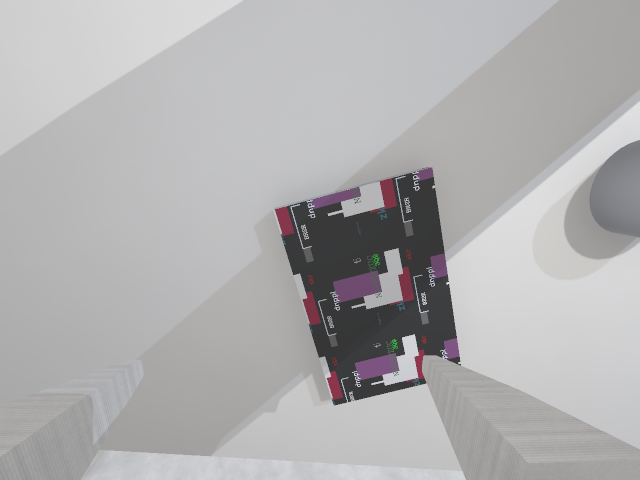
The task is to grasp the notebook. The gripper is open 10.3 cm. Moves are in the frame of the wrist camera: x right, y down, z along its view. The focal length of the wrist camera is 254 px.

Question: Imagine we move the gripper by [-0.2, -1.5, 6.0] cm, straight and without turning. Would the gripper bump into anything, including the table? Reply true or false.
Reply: false

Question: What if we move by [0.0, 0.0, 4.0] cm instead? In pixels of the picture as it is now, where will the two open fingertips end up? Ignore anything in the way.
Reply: [196, 328] and [392, 326]

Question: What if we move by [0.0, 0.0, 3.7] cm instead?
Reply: [192, 331] and [394, 328]

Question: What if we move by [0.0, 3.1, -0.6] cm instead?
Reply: [130, 467] and [429, 458]

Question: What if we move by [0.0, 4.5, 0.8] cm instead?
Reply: [156, 471] and [414, 464]
